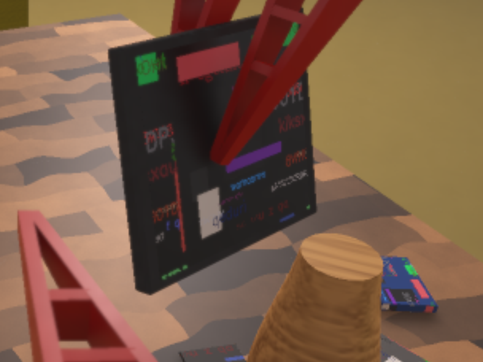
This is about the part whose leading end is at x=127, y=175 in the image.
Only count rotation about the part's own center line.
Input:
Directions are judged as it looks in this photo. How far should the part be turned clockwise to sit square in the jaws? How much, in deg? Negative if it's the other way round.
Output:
19

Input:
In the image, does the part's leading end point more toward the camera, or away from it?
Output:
toward

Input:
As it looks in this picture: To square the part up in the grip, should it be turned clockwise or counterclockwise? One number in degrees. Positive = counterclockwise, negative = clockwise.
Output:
-19

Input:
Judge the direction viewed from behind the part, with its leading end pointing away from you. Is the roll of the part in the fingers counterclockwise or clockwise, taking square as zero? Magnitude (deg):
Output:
clockwise, 19°

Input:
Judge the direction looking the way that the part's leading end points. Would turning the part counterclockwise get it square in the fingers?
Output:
yes
